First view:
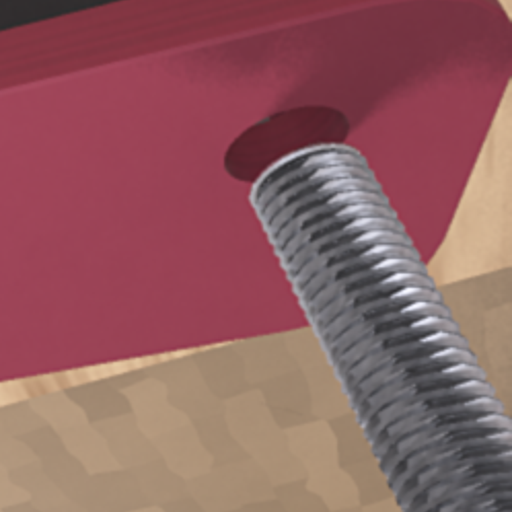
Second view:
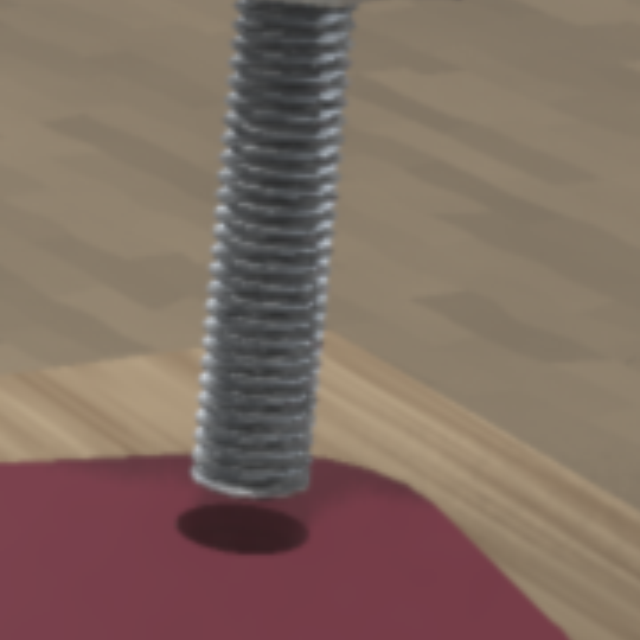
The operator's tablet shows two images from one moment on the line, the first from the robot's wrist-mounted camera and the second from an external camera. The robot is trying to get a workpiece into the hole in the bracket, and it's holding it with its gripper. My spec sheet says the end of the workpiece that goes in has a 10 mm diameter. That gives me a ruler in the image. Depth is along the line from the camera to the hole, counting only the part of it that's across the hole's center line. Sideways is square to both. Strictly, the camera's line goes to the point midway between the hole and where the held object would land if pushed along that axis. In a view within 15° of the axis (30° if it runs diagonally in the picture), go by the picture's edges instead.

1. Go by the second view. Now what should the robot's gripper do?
Tilt the workpiece's rear end 2 degrees toward the camera, pivoting on its tip. Then guide it straight in.
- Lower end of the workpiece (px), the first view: (304, 176)
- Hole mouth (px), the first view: (285, 145)
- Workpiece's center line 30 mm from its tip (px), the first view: (443, 442)
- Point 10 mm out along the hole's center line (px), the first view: (321, 225)
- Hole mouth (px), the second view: (242, 528)
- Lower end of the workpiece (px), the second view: (249, 481)
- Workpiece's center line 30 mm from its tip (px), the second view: (283, 133)
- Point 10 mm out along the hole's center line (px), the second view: (251, 416)
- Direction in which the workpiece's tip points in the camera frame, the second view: [-0.04, 0.96, 0.27]
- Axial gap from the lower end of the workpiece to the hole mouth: 4.2 mm
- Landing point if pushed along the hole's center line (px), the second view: (245, 528)
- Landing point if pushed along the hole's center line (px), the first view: (289, 143)
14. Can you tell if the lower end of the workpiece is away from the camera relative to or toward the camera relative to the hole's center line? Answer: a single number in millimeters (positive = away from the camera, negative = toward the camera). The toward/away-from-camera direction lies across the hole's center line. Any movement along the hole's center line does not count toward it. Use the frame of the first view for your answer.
0.0
